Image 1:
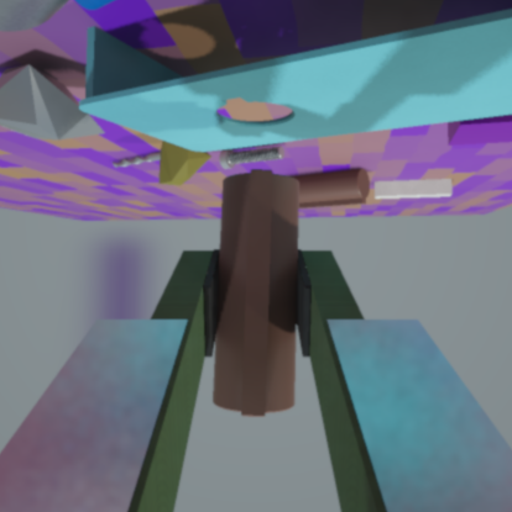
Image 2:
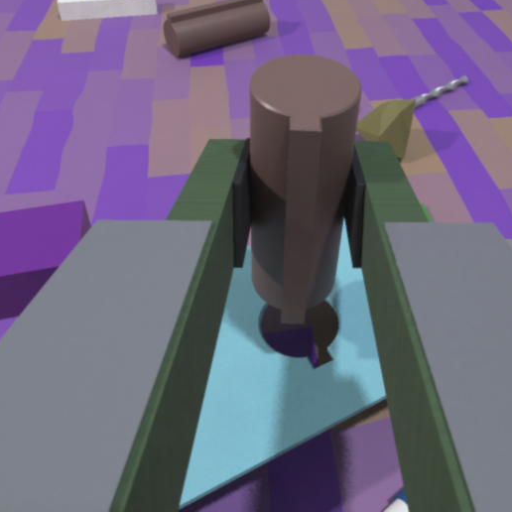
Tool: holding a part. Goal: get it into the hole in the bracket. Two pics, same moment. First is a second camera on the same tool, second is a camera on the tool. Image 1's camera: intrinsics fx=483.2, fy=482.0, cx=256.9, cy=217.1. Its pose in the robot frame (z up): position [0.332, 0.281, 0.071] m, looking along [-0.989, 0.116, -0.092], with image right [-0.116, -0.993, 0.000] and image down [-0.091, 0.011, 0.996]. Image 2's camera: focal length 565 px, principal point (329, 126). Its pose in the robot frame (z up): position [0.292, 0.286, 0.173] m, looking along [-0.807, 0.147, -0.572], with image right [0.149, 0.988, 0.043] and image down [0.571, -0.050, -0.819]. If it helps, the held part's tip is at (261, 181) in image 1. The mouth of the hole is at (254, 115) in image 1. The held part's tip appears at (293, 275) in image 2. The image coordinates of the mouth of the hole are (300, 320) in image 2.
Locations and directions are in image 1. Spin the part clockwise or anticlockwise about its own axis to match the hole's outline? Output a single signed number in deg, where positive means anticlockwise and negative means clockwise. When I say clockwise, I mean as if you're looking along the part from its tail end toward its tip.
27.1

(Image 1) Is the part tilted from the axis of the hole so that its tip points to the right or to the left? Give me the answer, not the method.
right

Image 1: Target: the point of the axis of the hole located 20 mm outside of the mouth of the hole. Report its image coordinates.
(254, 178)

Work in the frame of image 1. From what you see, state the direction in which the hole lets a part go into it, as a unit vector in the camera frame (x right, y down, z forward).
[0.00, -1.00, 0.09]

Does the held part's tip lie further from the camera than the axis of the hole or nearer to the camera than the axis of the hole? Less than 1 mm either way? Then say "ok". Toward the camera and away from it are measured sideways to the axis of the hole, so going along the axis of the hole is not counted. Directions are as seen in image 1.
ok

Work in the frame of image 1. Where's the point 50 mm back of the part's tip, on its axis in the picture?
(255, 348)

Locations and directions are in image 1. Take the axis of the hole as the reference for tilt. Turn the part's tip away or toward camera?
toward

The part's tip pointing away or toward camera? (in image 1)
away

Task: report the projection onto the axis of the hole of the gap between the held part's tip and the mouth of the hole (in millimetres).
21.1 mm

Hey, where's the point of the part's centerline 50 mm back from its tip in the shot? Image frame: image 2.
(302, 138)

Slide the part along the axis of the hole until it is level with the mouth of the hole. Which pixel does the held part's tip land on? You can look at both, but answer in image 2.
(293, 321)

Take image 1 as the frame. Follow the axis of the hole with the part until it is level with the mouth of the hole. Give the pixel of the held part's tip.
(261, 115)

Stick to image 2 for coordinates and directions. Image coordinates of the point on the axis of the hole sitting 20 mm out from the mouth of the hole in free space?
(300, 276)

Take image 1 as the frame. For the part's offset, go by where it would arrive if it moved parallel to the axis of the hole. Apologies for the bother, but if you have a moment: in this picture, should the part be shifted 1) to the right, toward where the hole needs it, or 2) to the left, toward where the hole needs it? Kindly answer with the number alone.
2

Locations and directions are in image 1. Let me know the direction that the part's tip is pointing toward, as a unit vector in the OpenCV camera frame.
[0.03, -0.99, 0.15]

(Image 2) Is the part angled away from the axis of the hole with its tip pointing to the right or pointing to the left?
left
